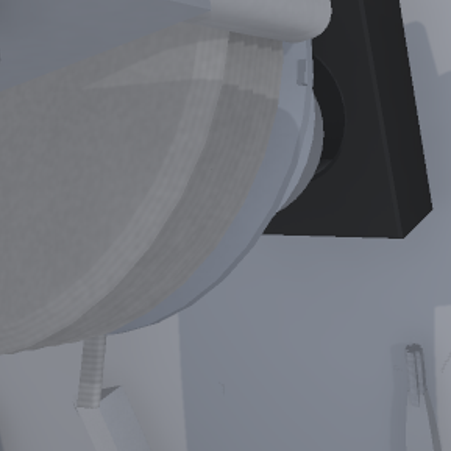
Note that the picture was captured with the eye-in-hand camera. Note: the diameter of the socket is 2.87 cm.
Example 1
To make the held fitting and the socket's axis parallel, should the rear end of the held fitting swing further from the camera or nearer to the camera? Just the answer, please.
further
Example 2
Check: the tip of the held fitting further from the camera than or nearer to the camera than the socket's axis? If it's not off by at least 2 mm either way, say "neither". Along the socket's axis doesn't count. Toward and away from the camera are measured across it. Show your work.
Tip at (256, 140), socket at (281, 112)
Gap along the axis ≈ 13.7 mm
Pushed straight in, it lands at (298, 123)
Its miss has a component of 11.9 px nearer to the camera
Scale that way ≈ 3.93 px/mm
Offset = 11.9 / 3.93 = 3.0 mm
Answer: nearer
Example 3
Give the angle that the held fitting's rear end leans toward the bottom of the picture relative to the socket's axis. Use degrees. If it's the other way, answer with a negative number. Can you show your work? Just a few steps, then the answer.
Tip at (256, 140)
30 mm back along its center line: (139, 106)
If it were straight, that would be at (123, 195)
The difference has a component of 77.4 px toward the top of the picture
At about 7.26 px/mm, that's 77.4 / 7.26 = 10.7 mm
Its rear end leans asin(10.7 / 30) = 21° that way, so its tip points toward the bottom of the picture
Answer: -21
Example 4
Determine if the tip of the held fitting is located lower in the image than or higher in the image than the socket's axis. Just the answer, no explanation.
lower
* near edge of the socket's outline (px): (336, 90)
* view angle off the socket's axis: 38 deg
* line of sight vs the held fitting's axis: 33 deg
